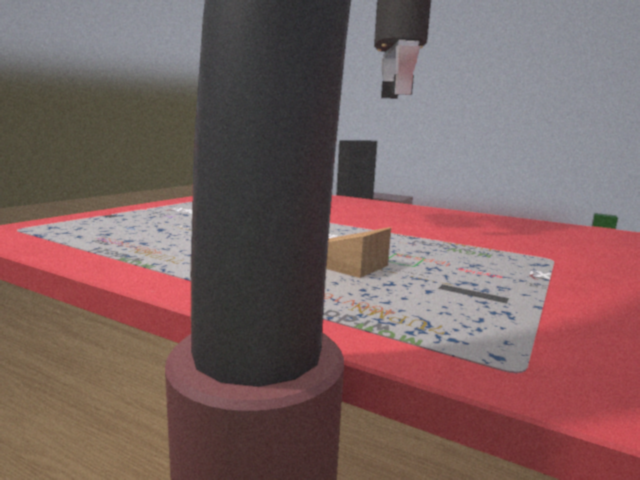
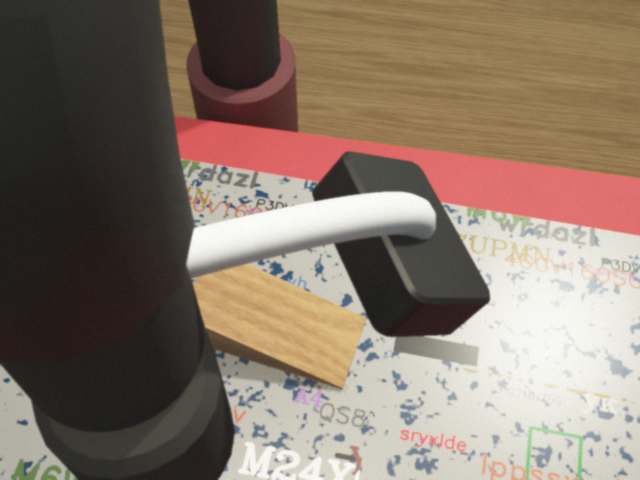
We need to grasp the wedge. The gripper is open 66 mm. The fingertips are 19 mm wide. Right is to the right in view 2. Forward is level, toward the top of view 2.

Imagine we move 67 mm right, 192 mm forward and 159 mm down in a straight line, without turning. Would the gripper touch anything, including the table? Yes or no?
No
